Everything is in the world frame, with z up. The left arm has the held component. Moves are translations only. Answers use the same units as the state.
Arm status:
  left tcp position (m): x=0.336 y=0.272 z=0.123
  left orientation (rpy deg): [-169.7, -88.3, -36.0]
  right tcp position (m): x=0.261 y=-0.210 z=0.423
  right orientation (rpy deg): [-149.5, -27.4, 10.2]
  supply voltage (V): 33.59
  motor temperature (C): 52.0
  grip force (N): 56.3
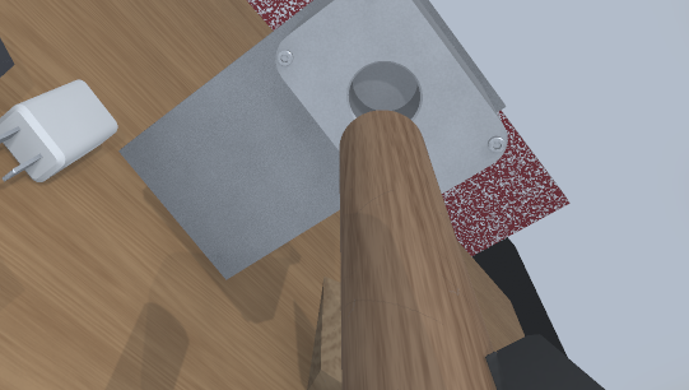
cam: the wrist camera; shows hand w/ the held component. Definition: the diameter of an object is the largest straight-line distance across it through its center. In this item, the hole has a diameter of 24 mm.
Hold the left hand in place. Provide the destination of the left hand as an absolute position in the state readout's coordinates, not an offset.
x=0.336 y=0.272 z=0.123
